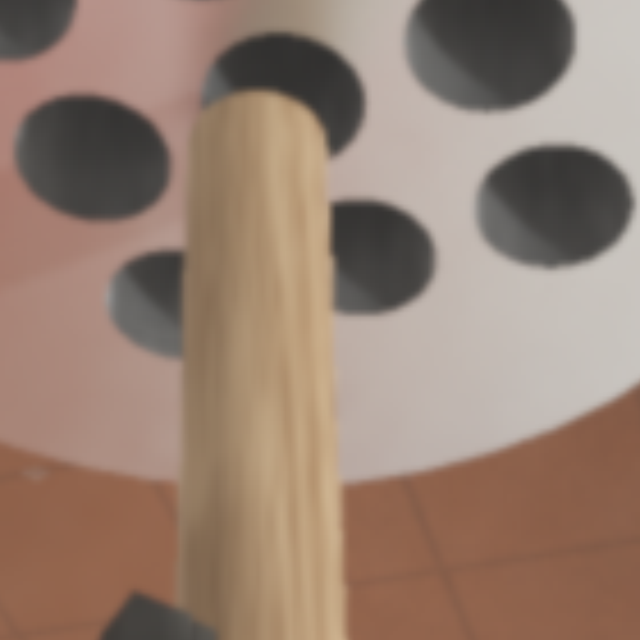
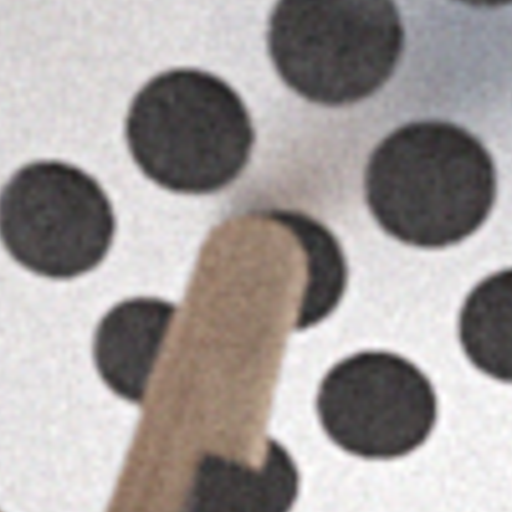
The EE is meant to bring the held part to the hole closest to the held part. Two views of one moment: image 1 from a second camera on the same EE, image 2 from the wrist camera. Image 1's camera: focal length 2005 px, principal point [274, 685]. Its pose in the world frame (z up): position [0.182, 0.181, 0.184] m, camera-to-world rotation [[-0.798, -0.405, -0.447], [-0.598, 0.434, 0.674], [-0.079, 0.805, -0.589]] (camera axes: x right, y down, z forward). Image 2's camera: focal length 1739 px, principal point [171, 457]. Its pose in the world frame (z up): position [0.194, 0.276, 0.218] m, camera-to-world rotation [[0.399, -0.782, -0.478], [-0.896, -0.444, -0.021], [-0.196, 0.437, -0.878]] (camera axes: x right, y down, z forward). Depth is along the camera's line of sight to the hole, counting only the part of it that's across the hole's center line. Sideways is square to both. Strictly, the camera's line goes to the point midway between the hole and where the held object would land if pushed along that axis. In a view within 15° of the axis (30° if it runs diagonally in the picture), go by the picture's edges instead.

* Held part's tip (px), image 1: [256, 149]
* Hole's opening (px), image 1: [283, 103]
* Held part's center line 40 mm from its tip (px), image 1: [259, 513]
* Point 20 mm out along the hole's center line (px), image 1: [263, 270]
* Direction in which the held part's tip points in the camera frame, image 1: [-0.01, -0.80, 0.60]
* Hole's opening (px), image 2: [284, 273]
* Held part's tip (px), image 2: [250, 266]
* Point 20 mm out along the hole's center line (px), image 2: [255, 346]
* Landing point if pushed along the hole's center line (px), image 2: [253, 258]
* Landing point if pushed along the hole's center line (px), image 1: [258, 130]

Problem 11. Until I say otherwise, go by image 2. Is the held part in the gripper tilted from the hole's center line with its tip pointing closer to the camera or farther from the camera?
Closer

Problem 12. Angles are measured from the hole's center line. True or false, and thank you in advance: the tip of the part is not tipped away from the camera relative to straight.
True

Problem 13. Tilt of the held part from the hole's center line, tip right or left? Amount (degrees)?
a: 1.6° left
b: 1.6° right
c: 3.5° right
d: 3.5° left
d

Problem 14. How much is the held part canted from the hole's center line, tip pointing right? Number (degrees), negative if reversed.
-3.5

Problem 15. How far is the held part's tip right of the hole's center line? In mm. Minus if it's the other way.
-3.6

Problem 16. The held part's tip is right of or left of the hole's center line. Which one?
Left
